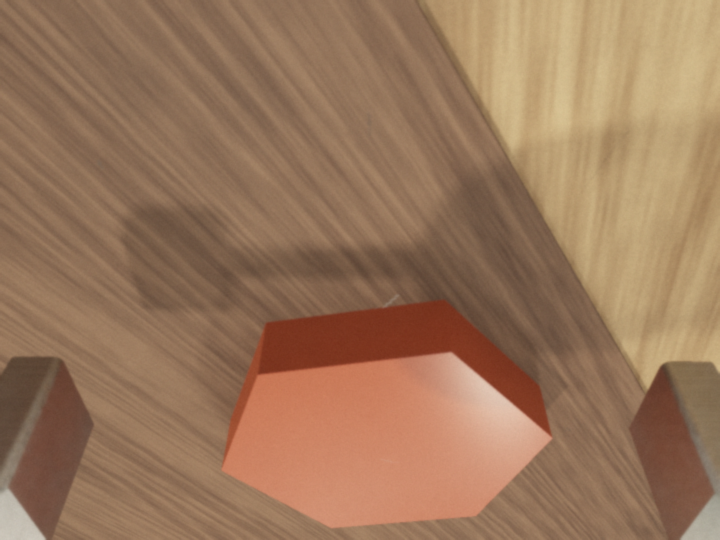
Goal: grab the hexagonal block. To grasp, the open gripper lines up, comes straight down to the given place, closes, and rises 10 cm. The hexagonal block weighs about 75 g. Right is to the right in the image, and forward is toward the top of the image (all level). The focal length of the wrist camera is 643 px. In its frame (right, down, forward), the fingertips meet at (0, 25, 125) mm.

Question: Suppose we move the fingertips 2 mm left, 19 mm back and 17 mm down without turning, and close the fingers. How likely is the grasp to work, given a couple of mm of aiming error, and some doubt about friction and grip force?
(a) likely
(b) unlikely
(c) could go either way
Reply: c
